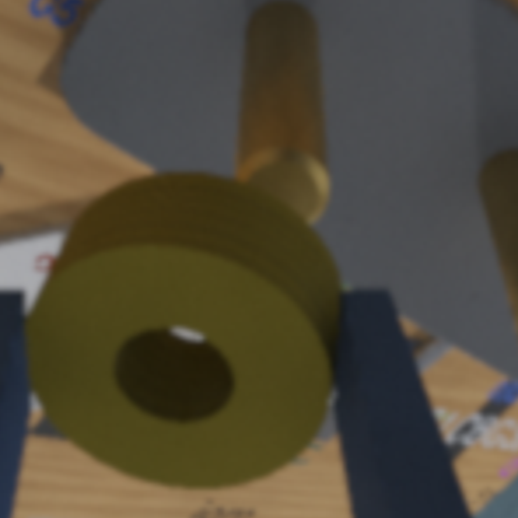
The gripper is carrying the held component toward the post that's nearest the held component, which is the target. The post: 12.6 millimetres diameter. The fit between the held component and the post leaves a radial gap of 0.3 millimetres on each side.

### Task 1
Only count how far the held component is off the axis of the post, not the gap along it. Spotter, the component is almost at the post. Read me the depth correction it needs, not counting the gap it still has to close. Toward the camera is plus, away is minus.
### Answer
+3.2 mm
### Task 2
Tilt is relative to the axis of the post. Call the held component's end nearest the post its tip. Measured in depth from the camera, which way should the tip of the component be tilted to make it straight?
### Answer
Away from the camera
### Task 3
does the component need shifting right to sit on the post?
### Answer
yes
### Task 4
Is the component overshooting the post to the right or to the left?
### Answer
left
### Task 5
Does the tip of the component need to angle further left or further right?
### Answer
Further left
